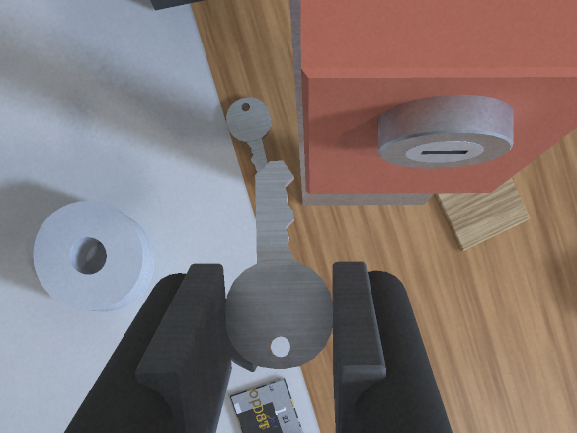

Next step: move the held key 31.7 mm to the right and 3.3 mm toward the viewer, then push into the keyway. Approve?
Yes. It's already straight, so go ahead.
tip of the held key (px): (276,162)
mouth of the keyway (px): (444,152)
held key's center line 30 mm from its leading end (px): (279,317)
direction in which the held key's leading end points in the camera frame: [-0.02, -1.00, -0.01]
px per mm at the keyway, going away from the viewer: 1.6
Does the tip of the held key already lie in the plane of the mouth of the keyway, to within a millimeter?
yes
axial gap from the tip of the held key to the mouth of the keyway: 0.2 mm
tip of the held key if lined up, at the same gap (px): (444,153)
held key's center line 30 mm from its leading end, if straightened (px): (278,317)
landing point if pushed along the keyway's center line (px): (276,161)
